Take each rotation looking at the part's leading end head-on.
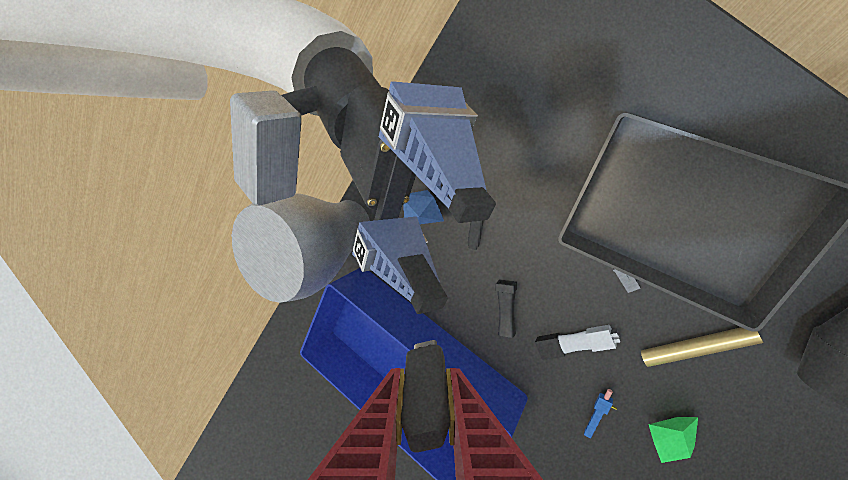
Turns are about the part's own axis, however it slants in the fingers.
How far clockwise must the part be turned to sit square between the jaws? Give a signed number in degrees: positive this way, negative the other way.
-15

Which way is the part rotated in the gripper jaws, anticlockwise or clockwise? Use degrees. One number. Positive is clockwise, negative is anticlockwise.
+15
